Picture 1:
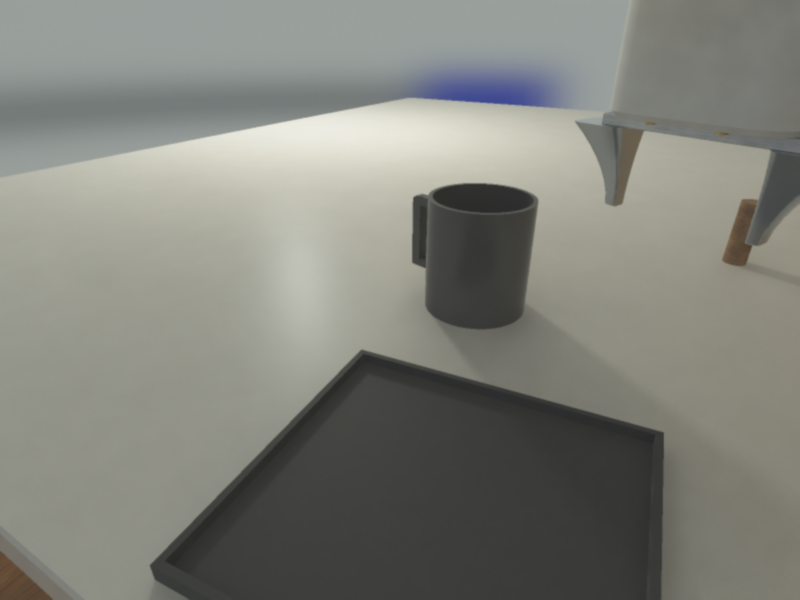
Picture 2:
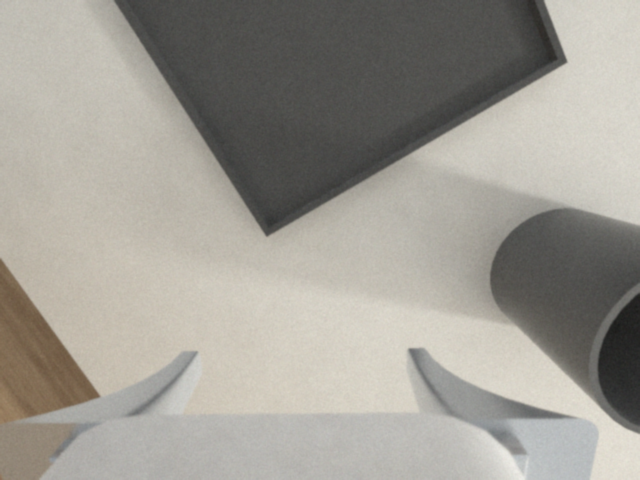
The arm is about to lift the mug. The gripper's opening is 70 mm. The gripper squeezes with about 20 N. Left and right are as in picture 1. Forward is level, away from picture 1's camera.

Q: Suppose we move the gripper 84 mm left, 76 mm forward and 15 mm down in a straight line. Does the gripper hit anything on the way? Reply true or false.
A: false
